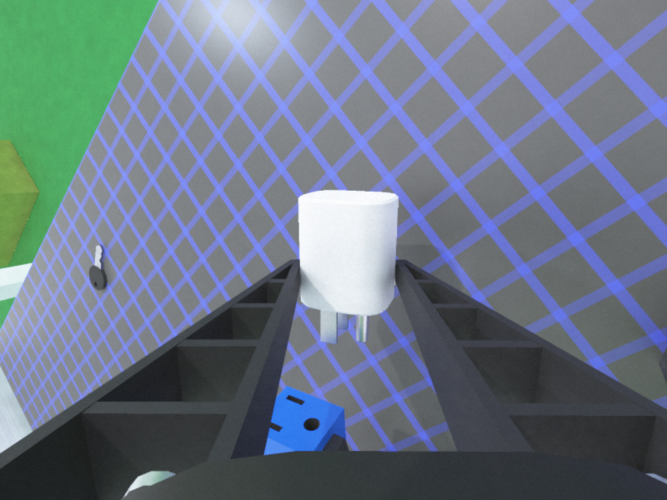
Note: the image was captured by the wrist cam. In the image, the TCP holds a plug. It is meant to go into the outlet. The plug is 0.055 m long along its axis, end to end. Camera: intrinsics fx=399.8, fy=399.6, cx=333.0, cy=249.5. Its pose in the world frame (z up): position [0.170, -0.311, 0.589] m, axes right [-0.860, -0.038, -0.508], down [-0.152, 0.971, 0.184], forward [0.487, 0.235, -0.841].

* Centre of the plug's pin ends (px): (347, 337)
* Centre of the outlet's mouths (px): (296, 417)
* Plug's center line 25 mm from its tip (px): (348, 276)
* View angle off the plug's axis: 62 degrees
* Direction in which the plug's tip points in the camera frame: [0.00, 0.97, 0.26]
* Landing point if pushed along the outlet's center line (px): (348, 357)
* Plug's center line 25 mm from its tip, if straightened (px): (344, 280)
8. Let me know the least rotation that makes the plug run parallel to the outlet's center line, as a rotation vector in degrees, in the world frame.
[-8, 0, -1]
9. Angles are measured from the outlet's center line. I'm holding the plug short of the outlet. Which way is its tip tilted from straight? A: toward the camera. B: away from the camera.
A
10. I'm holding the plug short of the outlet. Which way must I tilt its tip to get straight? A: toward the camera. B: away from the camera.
B
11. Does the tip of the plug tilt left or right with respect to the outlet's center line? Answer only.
Left
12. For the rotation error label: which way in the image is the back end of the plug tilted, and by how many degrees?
Right, 4°
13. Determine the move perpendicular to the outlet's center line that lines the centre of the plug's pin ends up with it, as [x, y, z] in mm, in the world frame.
[0.4, 6.5, 34.3]
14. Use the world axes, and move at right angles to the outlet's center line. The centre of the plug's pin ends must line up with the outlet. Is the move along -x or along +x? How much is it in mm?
0.4 mm +x
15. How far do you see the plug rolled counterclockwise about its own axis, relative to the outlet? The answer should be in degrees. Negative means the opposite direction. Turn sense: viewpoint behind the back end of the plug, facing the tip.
10
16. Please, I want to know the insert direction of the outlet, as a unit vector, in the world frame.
[0.00, 0.98, -0.19]
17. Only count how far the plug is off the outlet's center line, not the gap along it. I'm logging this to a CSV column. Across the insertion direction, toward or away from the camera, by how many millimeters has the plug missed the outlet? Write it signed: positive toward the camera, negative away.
-28.4
